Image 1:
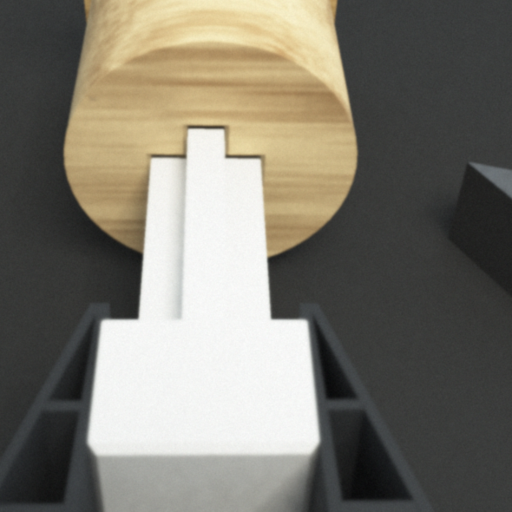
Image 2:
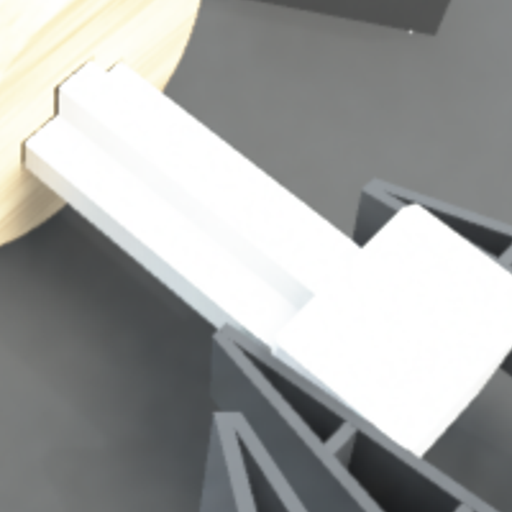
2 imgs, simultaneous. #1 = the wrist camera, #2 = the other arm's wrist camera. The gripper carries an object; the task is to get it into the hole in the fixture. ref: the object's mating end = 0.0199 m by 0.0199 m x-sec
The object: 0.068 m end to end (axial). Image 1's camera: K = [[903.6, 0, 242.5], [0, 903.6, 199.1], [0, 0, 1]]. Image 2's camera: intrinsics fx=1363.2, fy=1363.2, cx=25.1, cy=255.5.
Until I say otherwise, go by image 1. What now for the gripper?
It's lined up and straight, so push it straight in.
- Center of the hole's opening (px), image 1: x=205, y=171
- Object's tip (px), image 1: x=205, y=171
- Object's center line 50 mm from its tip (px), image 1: x=204, y=395
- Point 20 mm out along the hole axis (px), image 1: x=205, y=248
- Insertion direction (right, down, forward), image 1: [-0.03, -0.68, 0.74]
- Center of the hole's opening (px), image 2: x=72, y=114
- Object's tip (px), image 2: x=73, y=114
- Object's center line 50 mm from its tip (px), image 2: x=341, y=330
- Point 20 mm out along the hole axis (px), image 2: x=173, y=196
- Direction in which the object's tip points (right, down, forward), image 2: [-0.71, -0.62, 0.34]
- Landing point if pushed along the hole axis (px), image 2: x=72, y=113
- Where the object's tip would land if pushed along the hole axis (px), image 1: x=205, y=171
